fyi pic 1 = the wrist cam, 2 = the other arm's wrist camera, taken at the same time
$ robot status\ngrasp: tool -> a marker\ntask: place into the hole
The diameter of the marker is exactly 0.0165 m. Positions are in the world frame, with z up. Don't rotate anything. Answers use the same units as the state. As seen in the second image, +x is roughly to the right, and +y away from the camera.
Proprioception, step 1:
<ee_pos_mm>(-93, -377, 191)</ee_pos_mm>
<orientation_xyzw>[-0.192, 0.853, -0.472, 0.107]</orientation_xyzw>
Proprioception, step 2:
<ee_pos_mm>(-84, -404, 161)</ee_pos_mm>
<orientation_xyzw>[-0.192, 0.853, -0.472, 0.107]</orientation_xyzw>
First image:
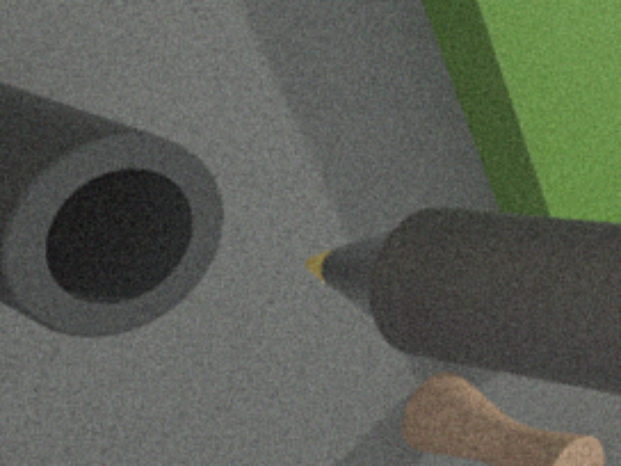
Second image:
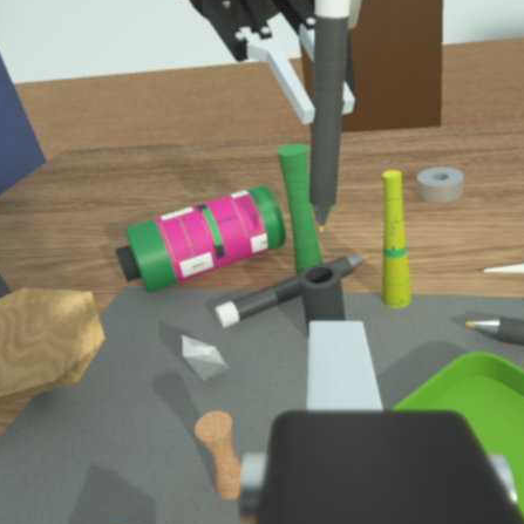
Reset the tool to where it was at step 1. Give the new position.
(-93, -377, 191)
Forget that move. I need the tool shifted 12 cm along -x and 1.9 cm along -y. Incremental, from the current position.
(-120, -19, 0)
